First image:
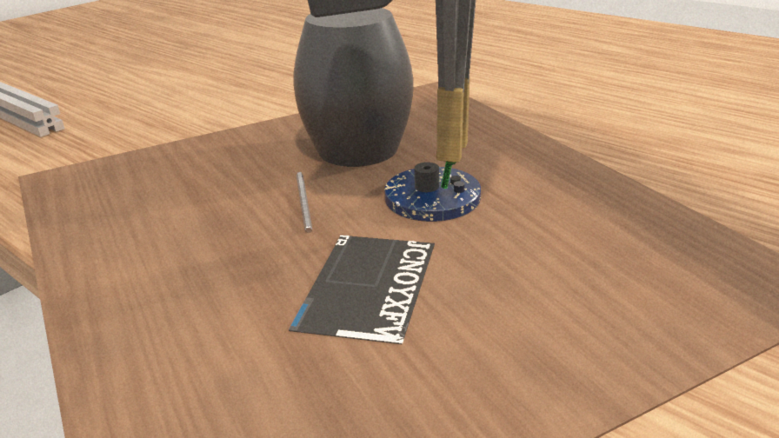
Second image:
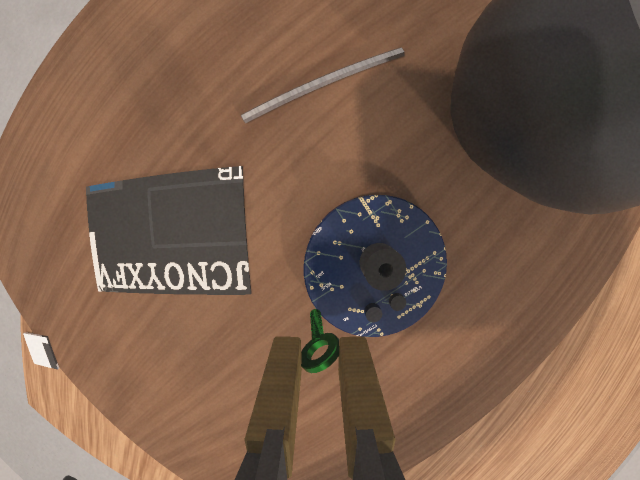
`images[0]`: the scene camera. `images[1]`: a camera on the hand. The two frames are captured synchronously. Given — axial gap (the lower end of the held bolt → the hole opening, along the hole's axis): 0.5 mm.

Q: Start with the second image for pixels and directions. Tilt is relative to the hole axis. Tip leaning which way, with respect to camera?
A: Toward the camera.
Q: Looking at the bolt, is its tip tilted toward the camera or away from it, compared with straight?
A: toward
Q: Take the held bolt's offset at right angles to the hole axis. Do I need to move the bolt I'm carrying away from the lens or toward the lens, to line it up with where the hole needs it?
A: I need to move it toward the lens.
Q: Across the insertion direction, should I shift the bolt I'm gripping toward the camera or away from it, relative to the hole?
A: I should shift it toward the camera.
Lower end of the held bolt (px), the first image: x=444, y=187
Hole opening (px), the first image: x=426, y=167
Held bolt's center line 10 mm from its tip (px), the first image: x=447, y=171
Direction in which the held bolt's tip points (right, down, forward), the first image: [-0.15, 0.87, 0.48]
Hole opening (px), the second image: x=385, y=270
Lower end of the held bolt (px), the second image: x=315, y=313
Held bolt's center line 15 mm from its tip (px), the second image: x=318, y=338
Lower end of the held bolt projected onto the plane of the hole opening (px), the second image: x=315, y=312
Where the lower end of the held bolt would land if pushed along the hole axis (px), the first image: x=444, y=188
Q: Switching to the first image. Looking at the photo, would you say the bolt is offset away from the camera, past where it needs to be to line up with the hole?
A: No
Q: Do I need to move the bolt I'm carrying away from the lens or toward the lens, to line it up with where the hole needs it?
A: I need to move it away from the lens.
